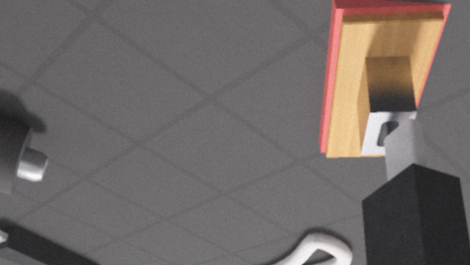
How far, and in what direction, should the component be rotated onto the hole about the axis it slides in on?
29 degrees counterclockwise
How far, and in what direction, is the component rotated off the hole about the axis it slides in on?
29 degrees clockwise
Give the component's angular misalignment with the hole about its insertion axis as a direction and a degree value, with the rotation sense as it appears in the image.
clockwise 29 deg
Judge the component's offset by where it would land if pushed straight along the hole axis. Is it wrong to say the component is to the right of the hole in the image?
No
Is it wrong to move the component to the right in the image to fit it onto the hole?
Yes
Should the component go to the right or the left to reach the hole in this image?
The left
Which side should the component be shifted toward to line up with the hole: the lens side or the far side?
the far side
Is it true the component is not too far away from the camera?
Yes
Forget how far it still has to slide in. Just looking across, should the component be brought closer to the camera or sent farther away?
farther away
